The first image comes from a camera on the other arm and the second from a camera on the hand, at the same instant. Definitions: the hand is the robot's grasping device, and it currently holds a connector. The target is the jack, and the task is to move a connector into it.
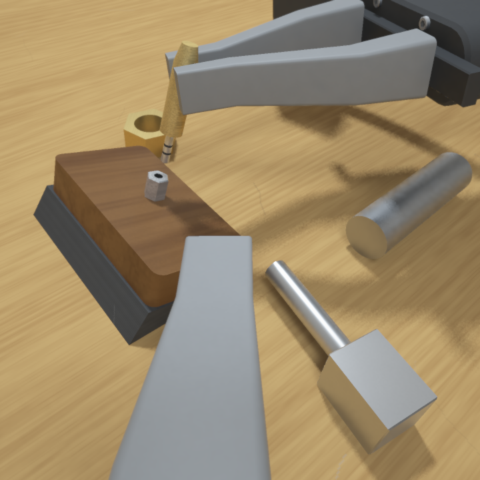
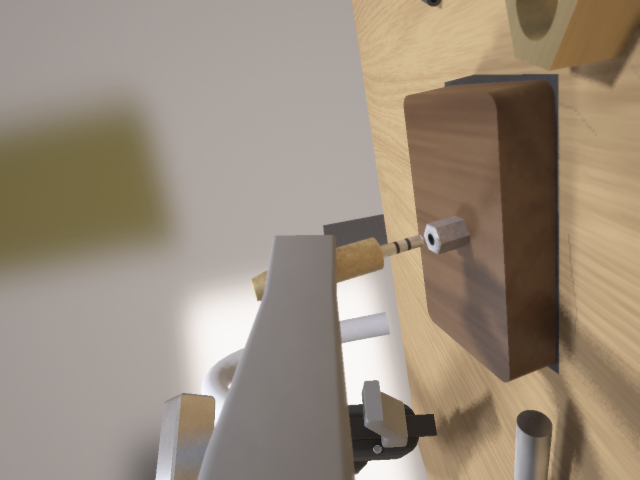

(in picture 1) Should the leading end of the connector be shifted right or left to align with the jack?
Left
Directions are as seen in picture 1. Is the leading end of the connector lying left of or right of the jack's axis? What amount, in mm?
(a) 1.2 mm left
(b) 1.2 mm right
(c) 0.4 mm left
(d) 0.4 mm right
b
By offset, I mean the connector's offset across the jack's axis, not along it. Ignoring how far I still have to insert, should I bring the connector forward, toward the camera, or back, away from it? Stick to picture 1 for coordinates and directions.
I should bring it forward.
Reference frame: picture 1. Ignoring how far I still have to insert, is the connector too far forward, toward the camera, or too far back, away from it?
It's too far back.
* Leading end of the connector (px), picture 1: (164, 161)
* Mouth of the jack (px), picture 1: (158, 175)
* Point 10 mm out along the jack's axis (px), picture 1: (162, 155)
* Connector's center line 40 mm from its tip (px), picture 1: (184, 69)
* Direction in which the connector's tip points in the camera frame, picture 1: [-0.28, 0.76, 0.58]
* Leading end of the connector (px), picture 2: (421, 240)
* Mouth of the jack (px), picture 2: (431, 239)
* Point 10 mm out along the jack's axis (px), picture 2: (401, 248)
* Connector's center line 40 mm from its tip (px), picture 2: (287, 280)
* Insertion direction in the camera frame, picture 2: [0.94, -0.27, 0.22]
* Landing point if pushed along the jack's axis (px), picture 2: (436, 235)
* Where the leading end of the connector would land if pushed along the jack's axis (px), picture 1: (162, 171)
